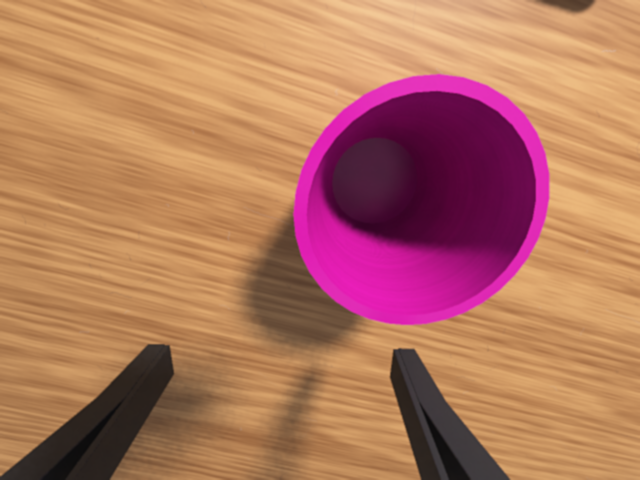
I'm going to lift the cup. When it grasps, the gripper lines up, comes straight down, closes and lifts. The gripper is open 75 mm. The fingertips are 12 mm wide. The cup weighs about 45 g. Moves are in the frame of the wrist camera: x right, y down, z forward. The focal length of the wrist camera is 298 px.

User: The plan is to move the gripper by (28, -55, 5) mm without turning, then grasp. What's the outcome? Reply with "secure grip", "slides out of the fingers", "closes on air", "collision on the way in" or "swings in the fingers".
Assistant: collision on the way in

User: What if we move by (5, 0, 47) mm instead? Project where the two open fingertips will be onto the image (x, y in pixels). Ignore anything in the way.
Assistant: (230, 321) and (379, 324)

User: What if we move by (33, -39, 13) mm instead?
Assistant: (275, 244) and (467, 249)
